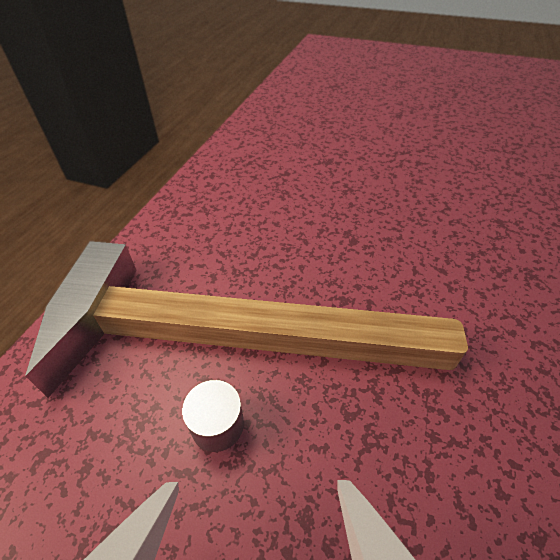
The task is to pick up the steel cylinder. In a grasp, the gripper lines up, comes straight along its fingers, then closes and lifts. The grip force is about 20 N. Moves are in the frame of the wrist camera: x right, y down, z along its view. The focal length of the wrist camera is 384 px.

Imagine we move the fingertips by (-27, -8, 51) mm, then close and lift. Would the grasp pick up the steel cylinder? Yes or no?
Yes
